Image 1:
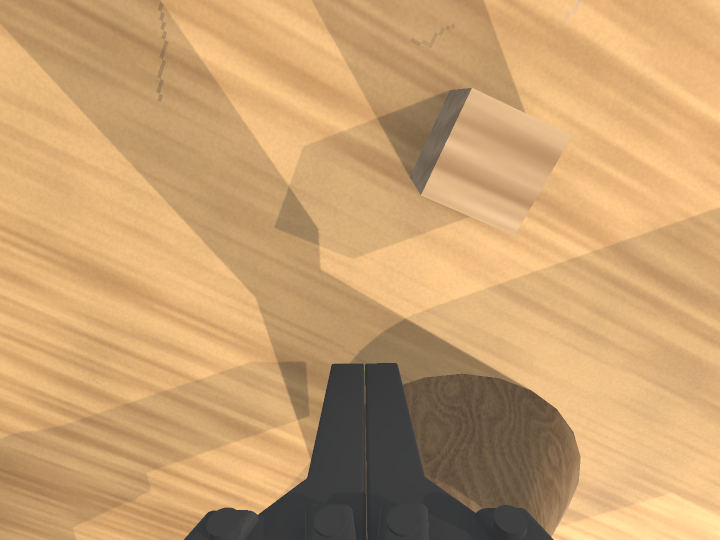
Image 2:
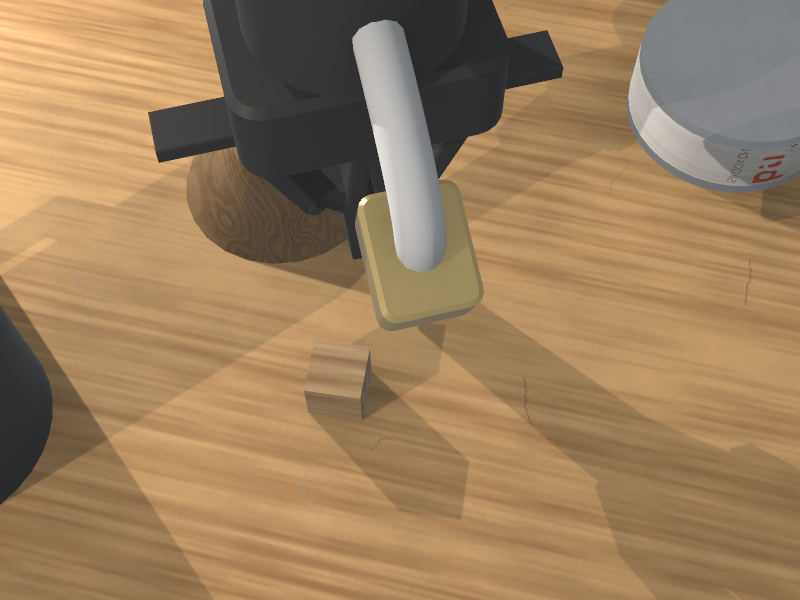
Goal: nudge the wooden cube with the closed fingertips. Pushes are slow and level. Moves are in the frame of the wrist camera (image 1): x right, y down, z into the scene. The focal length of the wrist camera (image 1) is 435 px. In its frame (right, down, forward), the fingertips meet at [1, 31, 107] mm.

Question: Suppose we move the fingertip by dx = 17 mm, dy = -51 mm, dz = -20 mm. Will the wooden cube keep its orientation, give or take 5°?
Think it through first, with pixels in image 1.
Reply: The push goes from [364, 395] to [450, 168].
In image 1, it goes mostly up.
The center of mass is at [480, 159]. Projected to the push's height, it's at [486, 162].
The push's line passes left of the center of mass.
Pushing up, left of the center of mass, turns it clockwise.
Answer: No

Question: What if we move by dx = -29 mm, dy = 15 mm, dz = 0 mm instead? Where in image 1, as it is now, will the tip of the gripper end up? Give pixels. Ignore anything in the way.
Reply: [248, 458]

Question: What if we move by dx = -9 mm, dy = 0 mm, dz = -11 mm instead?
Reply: [326, 409]
